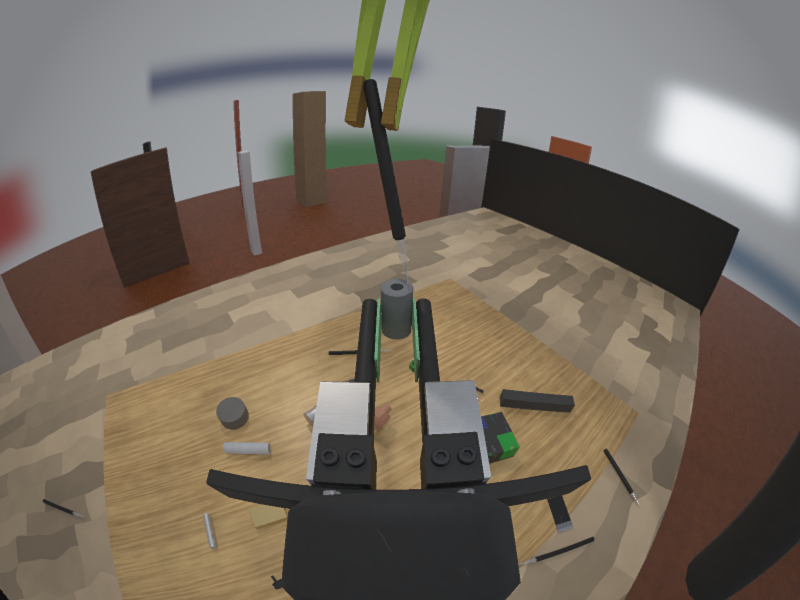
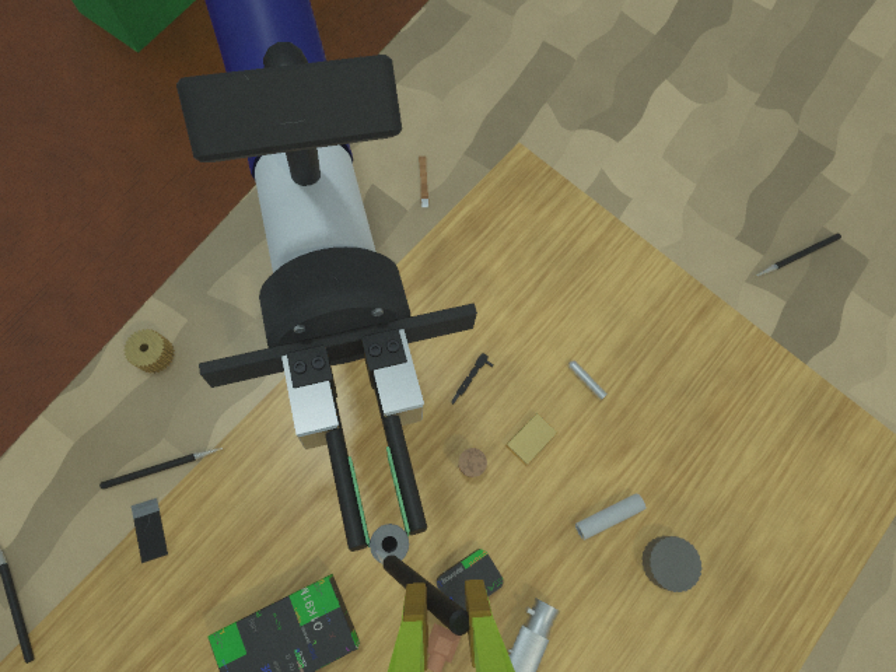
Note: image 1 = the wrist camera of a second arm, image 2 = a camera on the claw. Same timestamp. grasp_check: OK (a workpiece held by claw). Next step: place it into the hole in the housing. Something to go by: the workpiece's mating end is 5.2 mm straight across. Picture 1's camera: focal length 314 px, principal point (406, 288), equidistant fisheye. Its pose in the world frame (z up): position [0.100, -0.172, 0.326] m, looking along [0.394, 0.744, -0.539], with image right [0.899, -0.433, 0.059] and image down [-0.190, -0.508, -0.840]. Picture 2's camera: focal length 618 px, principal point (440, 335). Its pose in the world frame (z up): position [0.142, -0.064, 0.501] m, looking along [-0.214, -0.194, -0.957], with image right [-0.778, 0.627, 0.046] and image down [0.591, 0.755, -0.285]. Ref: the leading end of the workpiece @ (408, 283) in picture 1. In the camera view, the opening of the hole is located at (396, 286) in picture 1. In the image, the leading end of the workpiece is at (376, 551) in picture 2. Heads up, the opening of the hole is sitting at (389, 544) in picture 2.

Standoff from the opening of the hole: 1.0 mm
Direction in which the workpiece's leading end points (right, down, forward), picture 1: [0.18, 0.92, 0.36]

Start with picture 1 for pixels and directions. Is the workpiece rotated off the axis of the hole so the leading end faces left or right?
Right
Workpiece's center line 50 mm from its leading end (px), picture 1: (387, 175)

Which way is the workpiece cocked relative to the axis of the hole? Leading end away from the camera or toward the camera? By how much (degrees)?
Toward, 11°

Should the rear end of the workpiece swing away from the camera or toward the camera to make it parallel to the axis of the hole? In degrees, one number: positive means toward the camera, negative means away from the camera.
11
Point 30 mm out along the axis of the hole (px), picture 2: (389, 546)
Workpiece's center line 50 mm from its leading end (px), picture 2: (412, 581)

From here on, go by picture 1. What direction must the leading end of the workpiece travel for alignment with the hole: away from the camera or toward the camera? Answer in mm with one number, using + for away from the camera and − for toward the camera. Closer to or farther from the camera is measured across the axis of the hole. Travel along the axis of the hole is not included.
-1.5

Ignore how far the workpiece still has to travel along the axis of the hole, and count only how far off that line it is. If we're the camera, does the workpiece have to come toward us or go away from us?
toward us
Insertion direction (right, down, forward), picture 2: [-0.08, 0.30, 0.95]

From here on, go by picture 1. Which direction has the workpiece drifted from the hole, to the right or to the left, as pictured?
It has drifted to the right.

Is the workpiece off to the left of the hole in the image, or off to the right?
It's off to the right.
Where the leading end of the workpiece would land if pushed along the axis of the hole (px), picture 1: (408, 285)
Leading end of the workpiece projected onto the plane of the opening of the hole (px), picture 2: (376, 551)
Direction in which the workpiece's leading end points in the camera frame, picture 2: [-0.32, 0.14, 0.94]
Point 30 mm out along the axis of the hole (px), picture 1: (397, 226)

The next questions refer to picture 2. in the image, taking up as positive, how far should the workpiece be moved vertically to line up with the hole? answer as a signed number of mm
+2.6 mm

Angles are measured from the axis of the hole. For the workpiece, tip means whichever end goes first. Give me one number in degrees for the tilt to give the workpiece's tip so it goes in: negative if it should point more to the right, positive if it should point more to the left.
-14°

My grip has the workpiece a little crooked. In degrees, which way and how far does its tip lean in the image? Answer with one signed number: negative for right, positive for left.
14°
